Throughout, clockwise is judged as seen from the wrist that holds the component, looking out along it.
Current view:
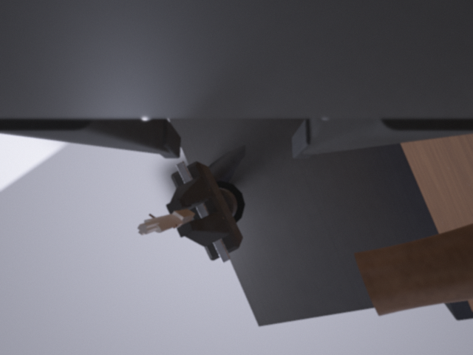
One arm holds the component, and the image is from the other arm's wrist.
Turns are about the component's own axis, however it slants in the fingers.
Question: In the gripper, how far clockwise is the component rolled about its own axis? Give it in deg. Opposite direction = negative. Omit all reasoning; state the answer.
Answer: 31.1
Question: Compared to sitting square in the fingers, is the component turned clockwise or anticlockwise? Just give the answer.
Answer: clockwise
